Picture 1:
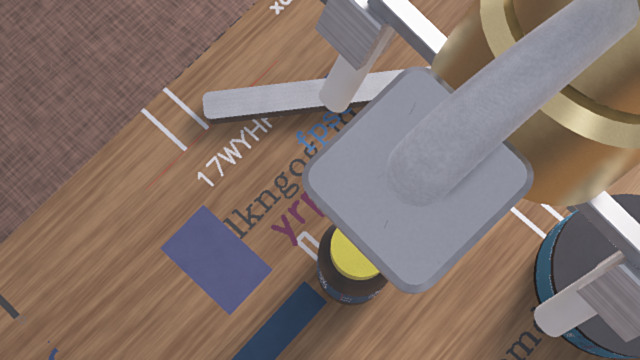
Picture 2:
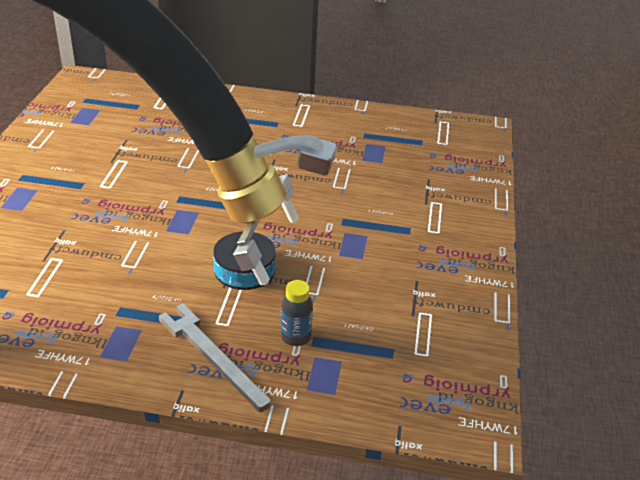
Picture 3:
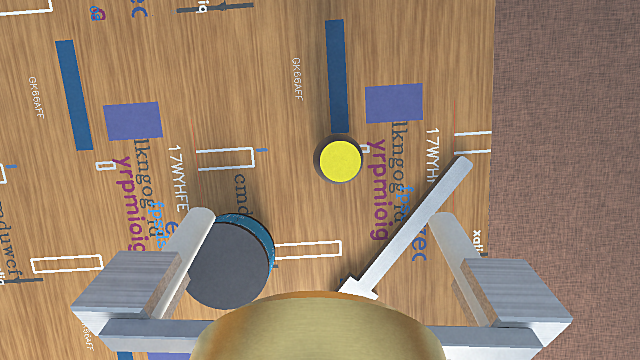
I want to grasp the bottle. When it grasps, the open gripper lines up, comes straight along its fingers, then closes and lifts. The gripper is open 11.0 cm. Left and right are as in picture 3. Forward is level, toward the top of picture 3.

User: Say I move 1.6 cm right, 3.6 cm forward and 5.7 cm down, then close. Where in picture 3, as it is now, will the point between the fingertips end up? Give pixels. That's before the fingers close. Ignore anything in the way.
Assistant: (344, 145)

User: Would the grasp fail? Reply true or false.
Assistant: false
